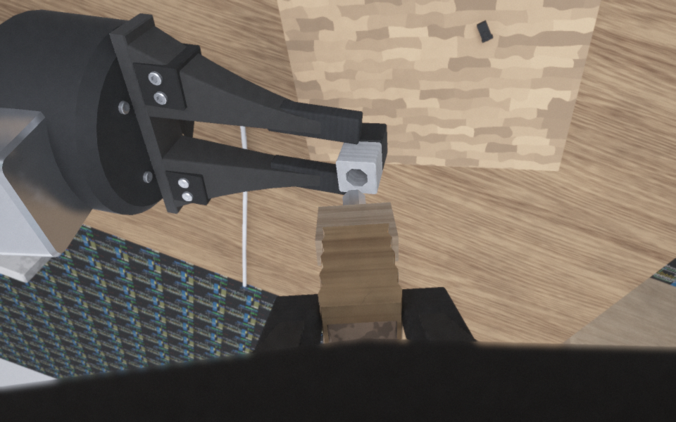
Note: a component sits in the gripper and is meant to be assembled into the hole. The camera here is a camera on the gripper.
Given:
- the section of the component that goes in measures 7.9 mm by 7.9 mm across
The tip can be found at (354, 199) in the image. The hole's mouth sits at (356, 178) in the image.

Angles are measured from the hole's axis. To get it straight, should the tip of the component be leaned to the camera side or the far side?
Lean it 18.7° to the camera side.

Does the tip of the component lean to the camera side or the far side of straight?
It leans to the far side, by 18.7°.

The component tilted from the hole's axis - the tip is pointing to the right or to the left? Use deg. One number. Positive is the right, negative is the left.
-9.0

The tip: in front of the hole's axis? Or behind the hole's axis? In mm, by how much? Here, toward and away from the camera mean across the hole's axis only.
1.0 mm in front

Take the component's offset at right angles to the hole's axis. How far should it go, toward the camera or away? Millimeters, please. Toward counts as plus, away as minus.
-1.0 mm
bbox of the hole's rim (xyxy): [345, 169, 367, 186]
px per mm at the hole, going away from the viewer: 2.0
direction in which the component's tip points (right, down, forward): [0.00, -0.46, 0.89]
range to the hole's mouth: 16.8 cm
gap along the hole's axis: 12.7 mm
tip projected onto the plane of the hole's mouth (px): (360, 177)
